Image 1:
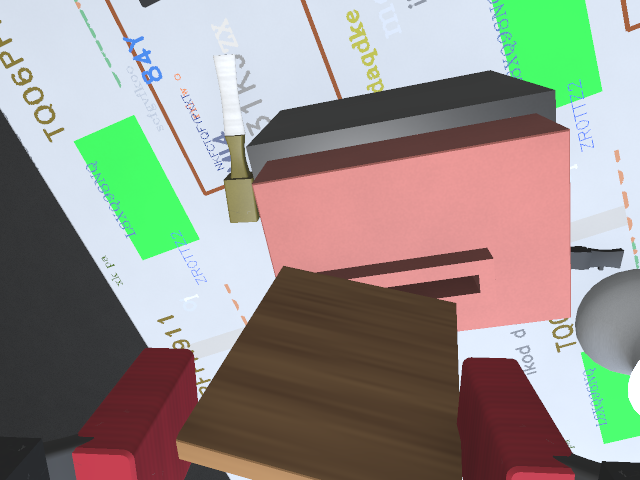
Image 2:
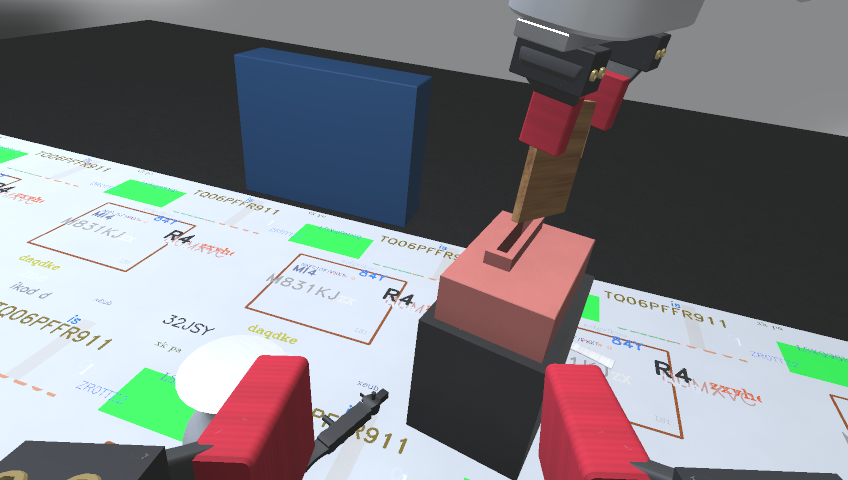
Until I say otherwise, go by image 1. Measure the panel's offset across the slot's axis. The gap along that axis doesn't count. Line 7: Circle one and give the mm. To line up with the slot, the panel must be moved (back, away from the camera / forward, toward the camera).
Back, away from the camera, 7.7 mm
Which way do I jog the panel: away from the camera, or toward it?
away
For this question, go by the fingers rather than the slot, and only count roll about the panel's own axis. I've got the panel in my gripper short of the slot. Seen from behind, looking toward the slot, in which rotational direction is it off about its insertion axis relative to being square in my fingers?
Clockwise
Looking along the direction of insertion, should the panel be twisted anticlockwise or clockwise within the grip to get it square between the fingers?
anticlockwise
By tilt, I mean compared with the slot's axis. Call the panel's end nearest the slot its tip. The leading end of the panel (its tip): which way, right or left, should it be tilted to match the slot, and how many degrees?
Left, 9°
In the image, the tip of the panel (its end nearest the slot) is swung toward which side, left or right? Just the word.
right
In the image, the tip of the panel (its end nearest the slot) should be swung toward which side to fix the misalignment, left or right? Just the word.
left
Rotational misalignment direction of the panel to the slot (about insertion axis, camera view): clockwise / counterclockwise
clockwise
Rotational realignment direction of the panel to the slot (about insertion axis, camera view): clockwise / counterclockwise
counterclockwise
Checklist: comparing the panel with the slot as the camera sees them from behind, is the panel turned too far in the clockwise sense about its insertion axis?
Yes
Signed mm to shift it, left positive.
-7.7 mm
